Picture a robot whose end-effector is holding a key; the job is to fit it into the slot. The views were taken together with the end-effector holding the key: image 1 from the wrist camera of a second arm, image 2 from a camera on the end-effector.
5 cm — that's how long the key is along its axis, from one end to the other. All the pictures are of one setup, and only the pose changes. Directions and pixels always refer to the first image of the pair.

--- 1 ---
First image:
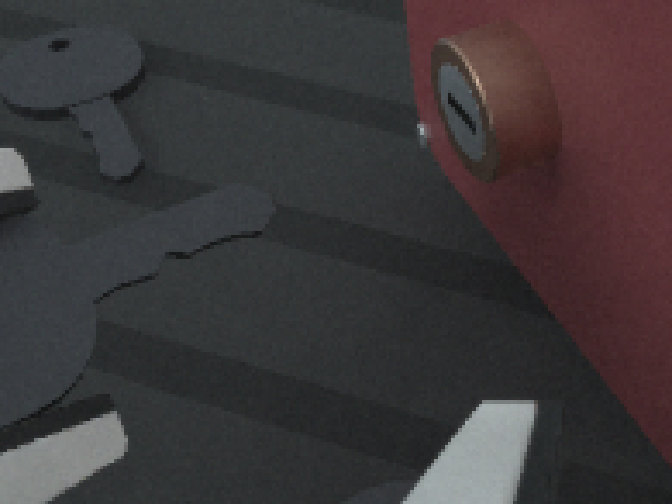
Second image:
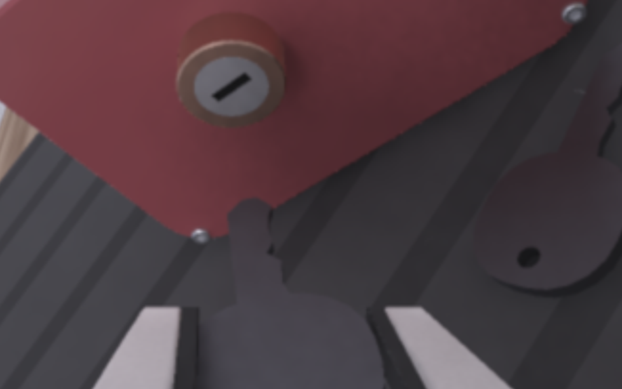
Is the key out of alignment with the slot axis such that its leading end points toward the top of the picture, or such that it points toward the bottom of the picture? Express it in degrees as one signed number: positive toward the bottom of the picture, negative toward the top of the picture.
-2.0

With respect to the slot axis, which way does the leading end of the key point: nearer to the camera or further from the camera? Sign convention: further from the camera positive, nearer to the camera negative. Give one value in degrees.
10.2

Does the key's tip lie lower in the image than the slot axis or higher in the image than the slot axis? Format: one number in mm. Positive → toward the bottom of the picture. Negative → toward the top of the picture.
3.1

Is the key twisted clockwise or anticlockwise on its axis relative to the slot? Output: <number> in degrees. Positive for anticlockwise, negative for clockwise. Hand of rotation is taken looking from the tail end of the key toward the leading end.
-30.5

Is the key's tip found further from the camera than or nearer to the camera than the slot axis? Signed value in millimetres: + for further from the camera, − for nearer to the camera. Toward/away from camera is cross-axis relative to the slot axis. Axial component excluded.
2.2
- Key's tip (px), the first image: (270, 203)

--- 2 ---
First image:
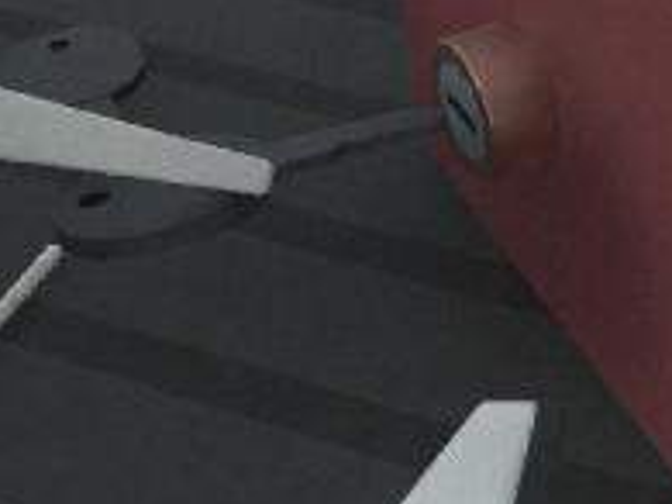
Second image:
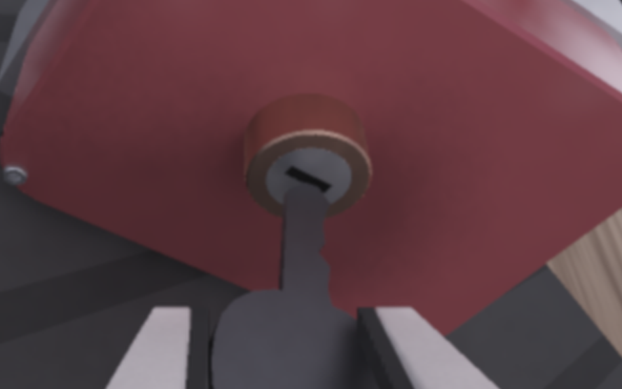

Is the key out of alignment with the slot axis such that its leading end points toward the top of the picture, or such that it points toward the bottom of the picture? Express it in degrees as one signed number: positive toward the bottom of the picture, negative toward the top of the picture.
4.0

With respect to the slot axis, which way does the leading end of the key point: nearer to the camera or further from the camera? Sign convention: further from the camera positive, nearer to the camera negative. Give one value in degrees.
-5.4

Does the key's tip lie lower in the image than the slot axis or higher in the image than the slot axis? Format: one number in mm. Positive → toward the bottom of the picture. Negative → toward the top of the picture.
-0.1

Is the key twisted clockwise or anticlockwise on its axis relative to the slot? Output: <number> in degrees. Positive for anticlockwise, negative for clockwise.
13.9

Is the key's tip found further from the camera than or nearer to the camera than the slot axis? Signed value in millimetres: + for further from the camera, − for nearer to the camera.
0.1
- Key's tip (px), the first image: (446, 116)
